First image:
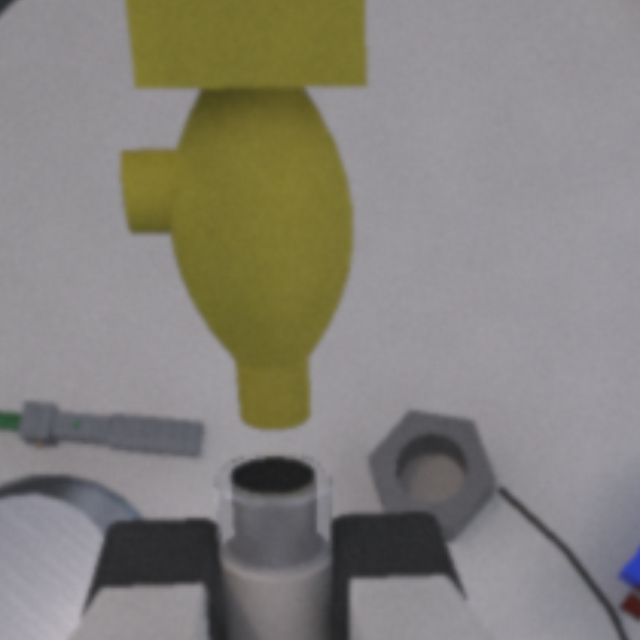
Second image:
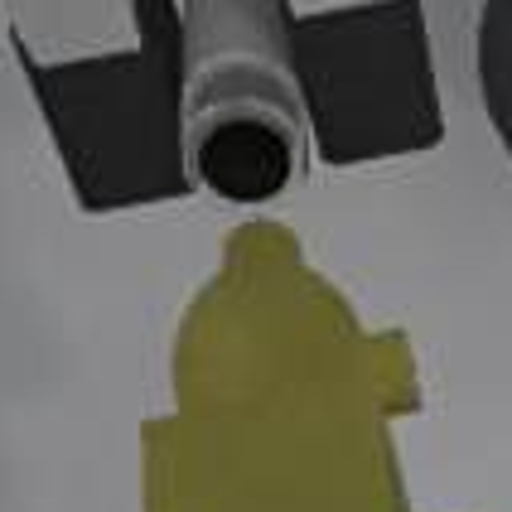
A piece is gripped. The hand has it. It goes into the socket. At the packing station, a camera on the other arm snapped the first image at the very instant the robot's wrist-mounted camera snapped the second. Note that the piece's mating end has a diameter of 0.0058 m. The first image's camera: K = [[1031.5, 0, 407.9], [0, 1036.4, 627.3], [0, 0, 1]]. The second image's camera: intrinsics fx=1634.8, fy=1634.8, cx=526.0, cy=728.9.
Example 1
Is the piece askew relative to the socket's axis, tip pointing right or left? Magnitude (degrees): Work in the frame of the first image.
Right, 2 degrees
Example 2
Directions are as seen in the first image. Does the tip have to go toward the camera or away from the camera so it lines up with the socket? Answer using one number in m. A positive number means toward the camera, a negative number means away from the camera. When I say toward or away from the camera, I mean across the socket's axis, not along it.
+0.006
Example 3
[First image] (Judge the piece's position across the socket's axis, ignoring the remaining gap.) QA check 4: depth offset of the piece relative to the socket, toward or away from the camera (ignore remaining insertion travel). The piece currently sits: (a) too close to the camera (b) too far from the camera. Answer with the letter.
b
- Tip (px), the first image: (275, 416)
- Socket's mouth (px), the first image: (273, 474)
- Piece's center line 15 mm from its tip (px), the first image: (262, 222)
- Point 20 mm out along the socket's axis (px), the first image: (262, 202)
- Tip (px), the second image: (262, 251)
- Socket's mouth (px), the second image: (245, 161)
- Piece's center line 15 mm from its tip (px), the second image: (273, 377)
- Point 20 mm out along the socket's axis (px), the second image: (250, 328)
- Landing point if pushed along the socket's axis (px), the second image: (261, 234)
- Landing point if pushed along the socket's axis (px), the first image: (276, 442)
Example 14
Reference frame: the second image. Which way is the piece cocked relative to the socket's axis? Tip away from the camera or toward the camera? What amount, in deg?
0 degrees
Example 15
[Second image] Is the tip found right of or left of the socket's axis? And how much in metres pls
Right, 0.001 m
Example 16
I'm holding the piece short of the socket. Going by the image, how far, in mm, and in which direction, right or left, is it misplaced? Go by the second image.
1 mm, right
